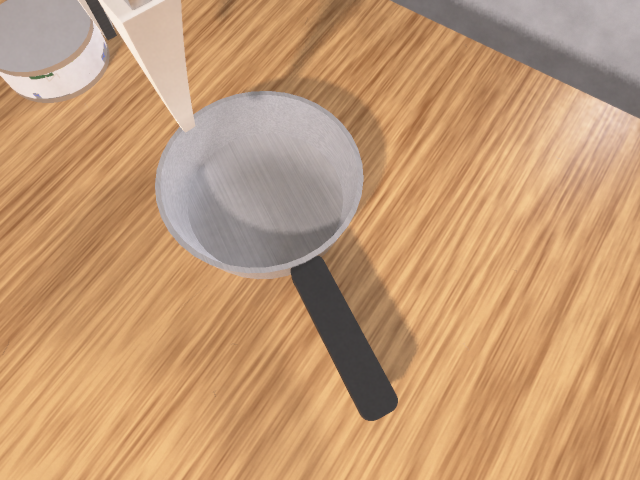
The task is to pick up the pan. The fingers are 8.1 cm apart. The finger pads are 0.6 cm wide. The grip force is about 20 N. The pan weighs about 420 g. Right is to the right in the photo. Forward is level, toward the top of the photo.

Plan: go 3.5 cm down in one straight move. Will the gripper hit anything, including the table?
No.
